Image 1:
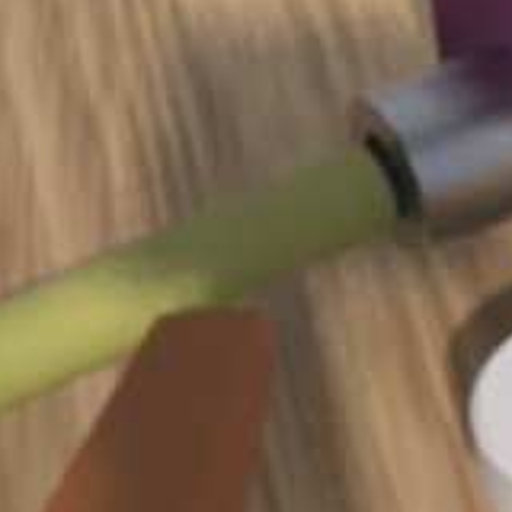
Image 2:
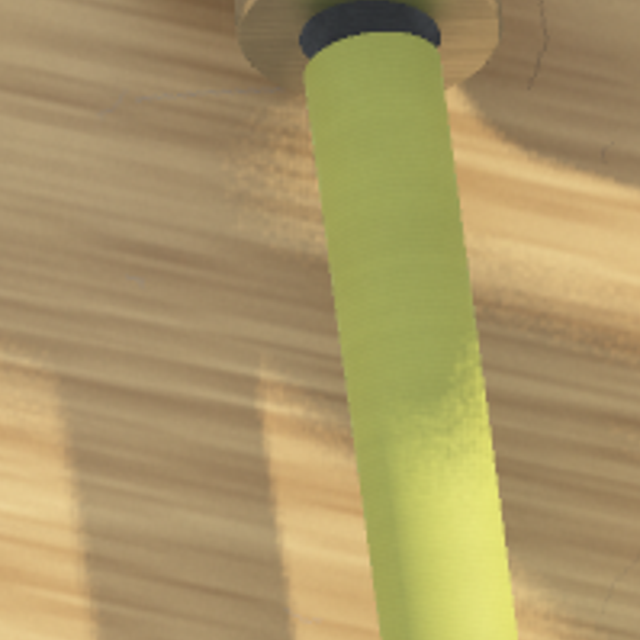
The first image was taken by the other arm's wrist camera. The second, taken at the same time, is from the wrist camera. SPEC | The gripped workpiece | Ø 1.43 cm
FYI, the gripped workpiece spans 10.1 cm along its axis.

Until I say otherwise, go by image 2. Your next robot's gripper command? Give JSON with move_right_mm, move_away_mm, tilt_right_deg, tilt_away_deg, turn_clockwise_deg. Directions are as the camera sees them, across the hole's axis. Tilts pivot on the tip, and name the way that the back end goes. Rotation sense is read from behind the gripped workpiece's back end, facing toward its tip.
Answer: {"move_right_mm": -0.1, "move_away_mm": -1.1, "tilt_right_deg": -5, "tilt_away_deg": 0, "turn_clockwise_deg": 0}
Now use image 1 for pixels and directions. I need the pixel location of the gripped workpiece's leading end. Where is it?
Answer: [372, 188]
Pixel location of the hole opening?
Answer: [385, 176]
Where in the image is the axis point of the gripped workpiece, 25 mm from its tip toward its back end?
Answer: [223, 255]
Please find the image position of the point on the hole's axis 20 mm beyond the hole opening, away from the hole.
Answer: [262, 222]
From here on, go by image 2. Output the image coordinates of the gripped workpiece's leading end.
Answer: [372, 70]
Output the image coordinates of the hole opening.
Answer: [370, 41]
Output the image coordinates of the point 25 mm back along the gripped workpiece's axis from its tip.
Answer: [405, 312]
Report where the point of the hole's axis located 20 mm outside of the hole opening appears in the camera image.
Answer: [378, 238]
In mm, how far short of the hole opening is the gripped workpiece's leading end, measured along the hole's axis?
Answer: 2.4 mm
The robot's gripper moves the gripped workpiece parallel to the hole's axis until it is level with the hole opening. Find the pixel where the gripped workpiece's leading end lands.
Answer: [371, 46]
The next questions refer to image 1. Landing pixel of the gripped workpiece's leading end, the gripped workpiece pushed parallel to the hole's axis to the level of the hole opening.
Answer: [387, 182]
